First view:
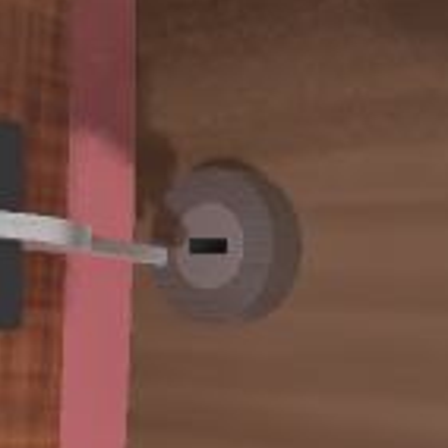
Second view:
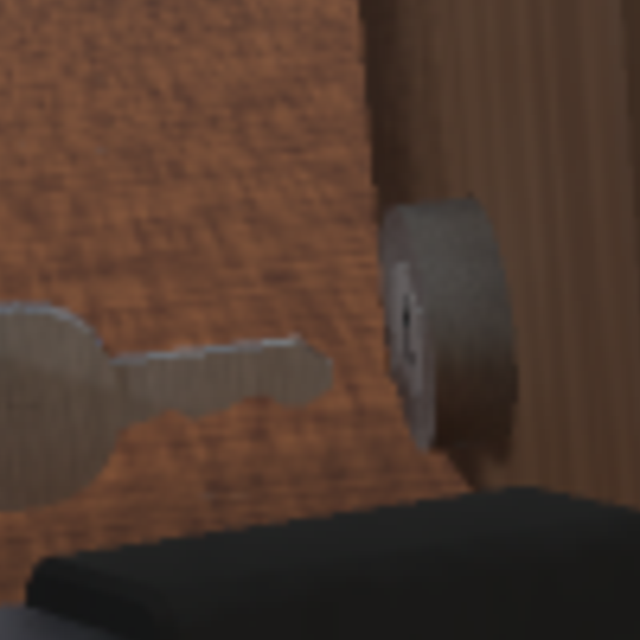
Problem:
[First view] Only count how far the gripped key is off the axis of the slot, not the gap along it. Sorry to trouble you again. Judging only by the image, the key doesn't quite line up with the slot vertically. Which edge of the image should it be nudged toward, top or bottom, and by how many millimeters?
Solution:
Top, 2.1 mm

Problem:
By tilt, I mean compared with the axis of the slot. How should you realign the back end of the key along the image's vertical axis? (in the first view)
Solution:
Tilt it down

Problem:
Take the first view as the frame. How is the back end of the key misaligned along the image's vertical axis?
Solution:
Tilted up

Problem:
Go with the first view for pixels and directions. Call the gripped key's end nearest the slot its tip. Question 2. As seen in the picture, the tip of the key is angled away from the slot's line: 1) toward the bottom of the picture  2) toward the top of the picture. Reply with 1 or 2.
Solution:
1

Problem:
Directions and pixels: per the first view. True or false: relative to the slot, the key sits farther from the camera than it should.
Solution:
True

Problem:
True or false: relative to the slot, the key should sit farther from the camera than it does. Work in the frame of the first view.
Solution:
False
